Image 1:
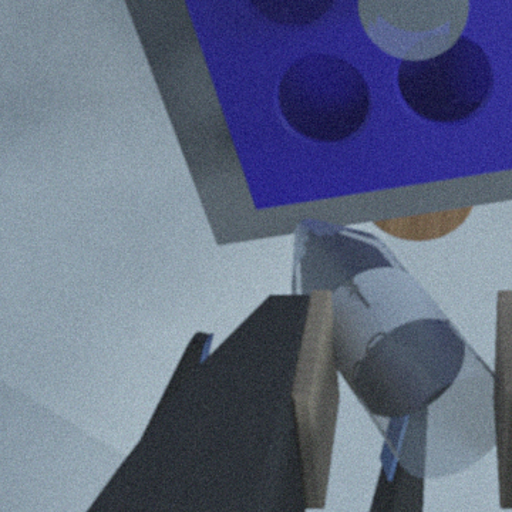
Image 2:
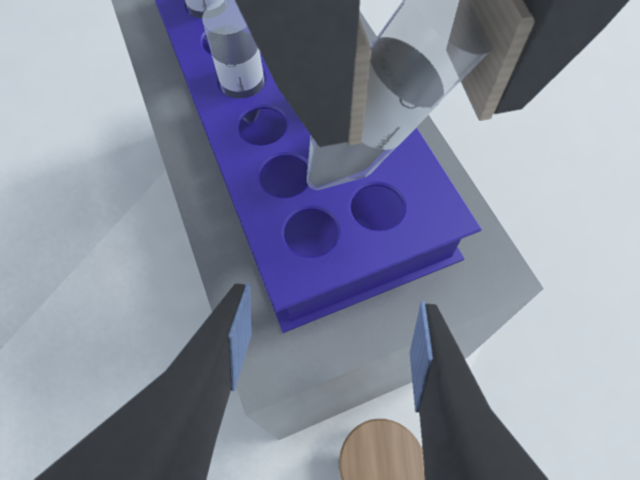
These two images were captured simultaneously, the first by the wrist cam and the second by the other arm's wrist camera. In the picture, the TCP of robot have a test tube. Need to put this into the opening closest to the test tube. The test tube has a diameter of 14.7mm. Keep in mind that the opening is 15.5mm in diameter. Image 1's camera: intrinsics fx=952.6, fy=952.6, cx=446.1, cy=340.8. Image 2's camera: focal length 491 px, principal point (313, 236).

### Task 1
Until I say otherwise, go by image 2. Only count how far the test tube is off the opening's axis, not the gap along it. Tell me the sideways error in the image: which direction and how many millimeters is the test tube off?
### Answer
Right, 1.7 mm

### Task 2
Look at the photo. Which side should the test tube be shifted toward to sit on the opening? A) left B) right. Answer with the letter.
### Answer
A

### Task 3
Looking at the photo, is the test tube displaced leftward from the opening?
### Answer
No

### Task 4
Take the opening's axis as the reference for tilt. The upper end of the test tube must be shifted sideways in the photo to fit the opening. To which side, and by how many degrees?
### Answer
Left, 28°

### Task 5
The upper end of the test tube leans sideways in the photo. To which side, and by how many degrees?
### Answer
Right, 28°

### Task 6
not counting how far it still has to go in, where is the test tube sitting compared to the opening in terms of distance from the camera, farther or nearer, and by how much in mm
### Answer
nearer, 5.3 mm

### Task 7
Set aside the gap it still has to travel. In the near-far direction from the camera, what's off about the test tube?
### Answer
It's too near the camera.
